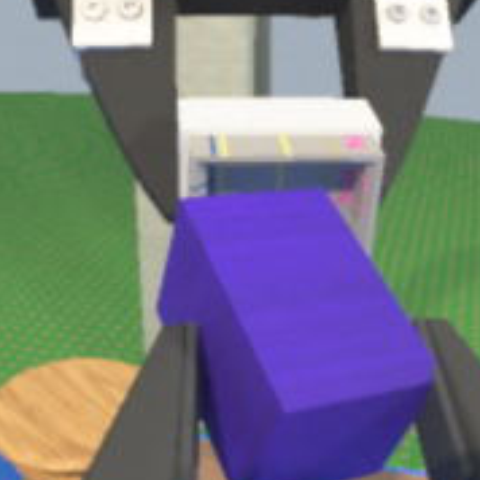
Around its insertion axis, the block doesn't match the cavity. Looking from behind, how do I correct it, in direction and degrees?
Counter-clockwise by 9°
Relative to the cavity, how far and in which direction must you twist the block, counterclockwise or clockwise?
Twist it 9° counterclockwise.
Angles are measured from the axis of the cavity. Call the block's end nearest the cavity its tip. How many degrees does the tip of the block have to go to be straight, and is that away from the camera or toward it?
16°, away from the camera
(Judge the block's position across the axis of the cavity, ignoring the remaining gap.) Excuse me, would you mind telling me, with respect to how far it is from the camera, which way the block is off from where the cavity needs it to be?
Too near the camera
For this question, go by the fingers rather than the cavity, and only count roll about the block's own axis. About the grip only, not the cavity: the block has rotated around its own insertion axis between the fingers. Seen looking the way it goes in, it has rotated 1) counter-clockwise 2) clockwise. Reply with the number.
2
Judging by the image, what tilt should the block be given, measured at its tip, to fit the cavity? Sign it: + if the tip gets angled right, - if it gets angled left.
13°
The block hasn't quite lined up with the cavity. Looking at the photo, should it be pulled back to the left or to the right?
It should be pulled back to the right.
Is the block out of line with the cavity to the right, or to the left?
left
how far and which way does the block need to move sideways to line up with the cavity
8.8 mm right
